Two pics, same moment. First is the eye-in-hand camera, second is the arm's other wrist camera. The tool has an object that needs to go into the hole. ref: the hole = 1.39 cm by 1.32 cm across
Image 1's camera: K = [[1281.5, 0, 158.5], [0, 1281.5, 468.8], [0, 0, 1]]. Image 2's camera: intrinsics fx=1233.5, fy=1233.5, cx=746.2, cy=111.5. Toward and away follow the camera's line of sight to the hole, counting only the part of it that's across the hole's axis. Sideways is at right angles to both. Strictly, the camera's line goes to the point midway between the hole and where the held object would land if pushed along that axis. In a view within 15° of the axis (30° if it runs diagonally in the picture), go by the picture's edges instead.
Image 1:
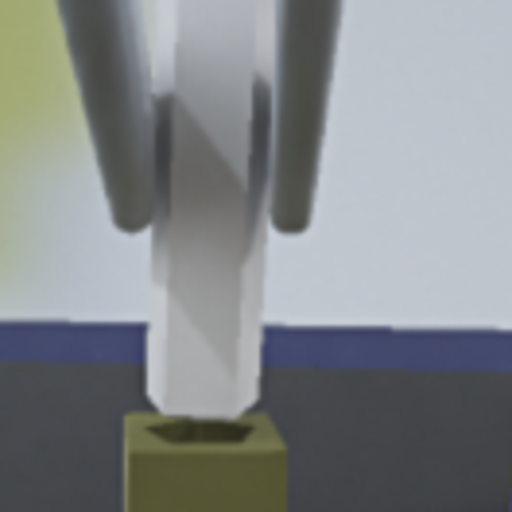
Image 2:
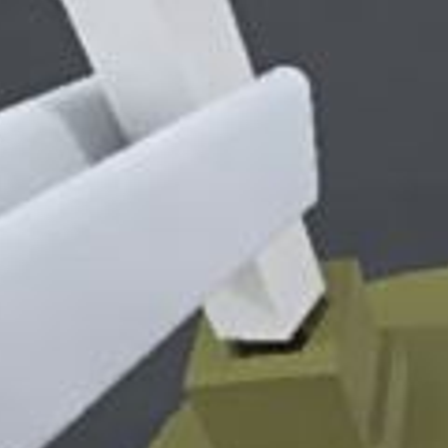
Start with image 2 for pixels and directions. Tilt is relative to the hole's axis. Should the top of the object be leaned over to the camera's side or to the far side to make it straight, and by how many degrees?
To the far side, 5 degrees.

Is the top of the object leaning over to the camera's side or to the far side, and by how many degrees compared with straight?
To the camera's side, 5 degrees.
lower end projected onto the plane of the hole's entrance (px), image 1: x=200, y=431
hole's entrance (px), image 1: x=201, y=431
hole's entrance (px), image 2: x=274, y=319
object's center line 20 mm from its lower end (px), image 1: x=208, y=242
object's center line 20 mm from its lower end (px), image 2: x=225, y=198
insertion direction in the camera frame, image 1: [0.00, 0.96, 0.27]
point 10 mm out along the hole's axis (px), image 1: x=202, y=350
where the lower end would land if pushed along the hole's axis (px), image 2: x=273, y=319

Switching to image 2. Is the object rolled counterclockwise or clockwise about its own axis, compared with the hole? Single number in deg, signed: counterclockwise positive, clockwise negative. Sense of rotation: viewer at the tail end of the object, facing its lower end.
-7
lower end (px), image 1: x=200, y=407
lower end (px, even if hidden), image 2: x=267, y=304
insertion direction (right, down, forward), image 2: [0.00, 0.76, 0.65]
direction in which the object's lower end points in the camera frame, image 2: [-0.03, 0.71, 0.70]
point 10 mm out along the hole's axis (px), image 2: x=253, y=265
